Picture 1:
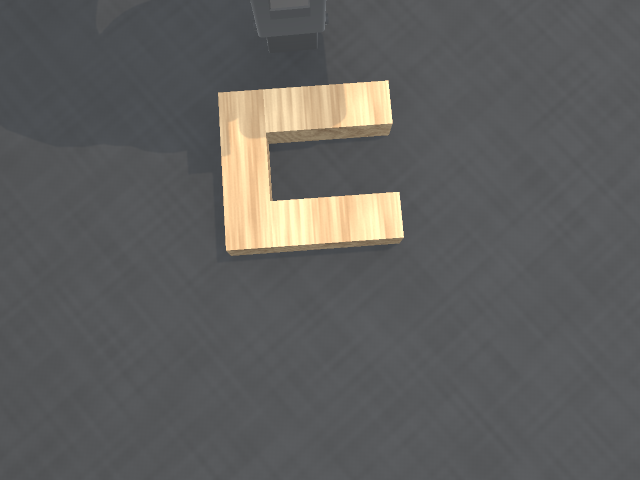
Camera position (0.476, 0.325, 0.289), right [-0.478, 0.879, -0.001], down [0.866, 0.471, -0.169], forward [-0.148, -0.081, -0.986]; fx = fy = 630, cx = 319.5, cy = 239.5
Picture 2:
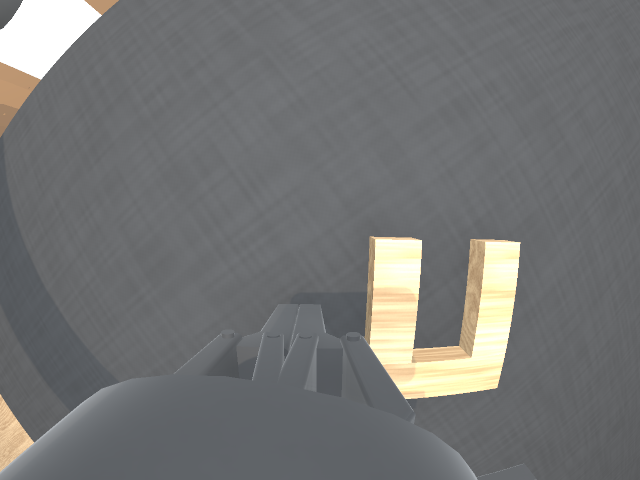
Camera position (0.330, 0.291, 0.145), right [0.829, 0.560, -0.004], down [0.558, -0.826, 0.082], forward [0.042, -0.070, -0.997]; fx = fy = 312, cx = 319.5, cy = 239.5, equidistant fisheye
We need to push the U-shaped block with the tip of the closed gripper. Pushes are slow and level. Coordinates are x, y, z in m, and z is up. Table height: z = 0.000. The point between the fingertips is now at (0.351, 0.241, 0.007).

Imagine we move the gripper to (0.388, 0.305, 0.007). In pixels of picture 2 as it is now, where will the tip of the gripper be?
(440, 260)

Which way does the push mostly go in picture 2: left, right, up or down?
right

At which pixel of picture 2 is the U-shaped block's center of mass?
(440, 329)

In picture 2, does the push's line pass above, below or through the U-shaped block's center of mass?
Above it

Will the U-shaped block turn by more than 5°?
Yes.
